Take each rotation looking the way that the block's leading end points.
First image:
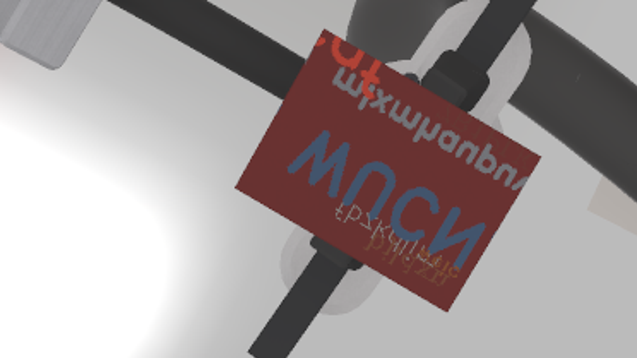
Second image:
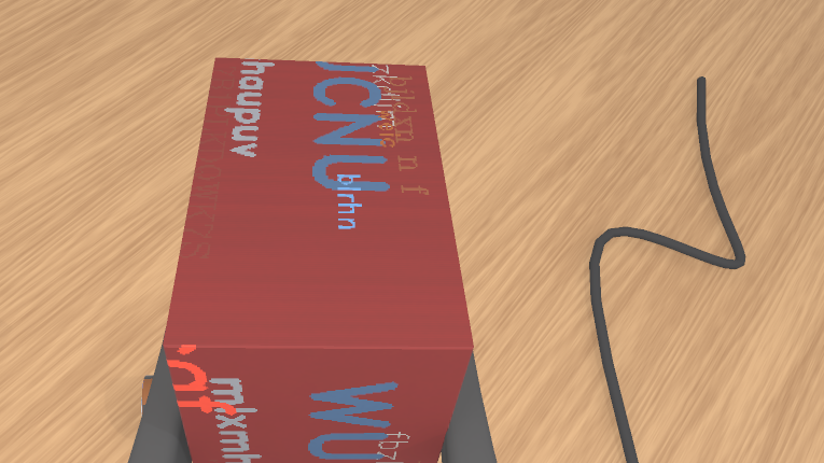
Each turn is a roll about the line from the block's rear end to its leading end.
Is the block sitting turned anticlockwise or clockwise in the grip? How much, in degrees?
Clockwise, 5°
